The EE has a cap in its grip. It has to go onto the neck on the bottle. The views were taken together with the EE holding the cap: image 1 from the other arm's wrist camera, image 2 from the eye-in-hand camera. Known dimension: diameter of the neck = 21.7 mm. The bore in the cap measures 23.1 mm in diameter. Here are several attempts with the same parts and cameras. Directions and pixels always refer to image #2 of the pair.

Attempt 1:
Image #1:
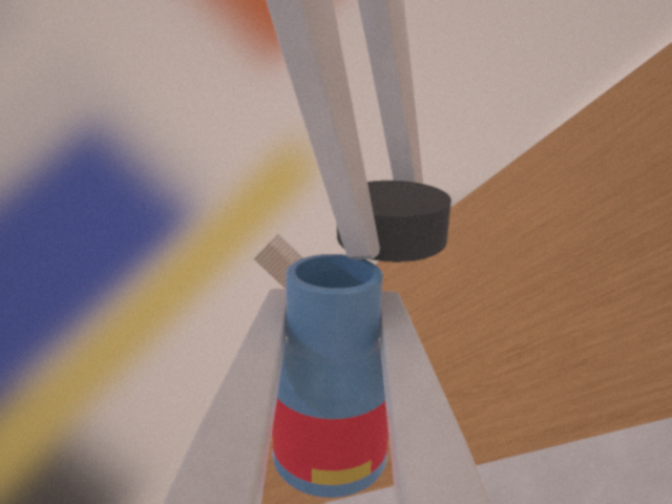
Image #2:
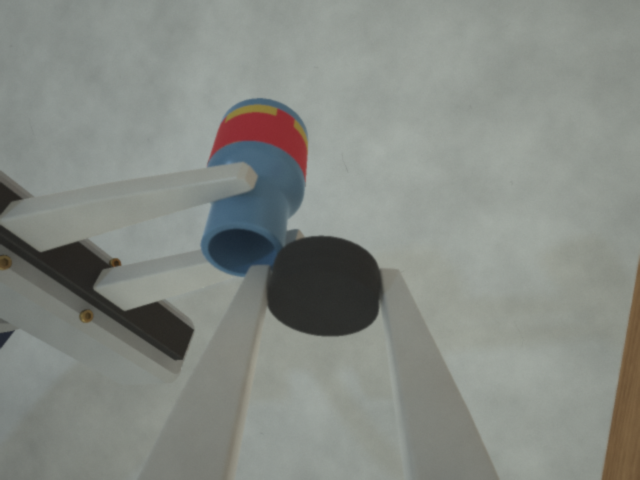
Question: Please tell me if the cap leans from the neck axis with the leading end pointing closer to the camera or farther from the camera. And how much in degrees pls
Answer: 1° closer
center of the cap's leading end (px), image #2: (326, 271)
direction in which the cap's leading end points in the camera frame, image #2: [0.10, -0.73, 0.68]

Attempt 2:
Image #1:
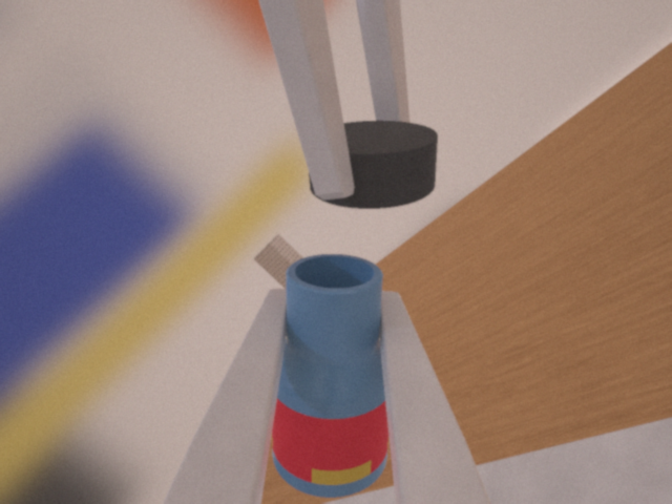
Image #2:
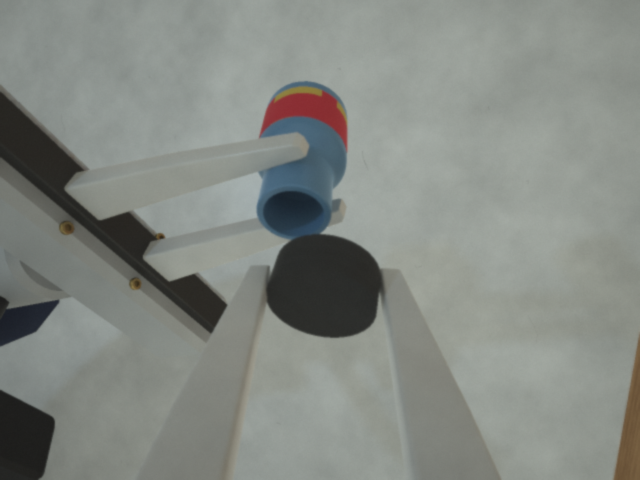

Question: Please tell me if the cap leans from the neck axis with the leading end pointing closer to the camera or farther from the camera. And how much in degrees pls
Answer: 0°
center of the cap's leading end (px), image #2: (328, 271)
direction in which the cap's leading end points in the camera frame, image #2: [0.18, -0.70, 0.69]
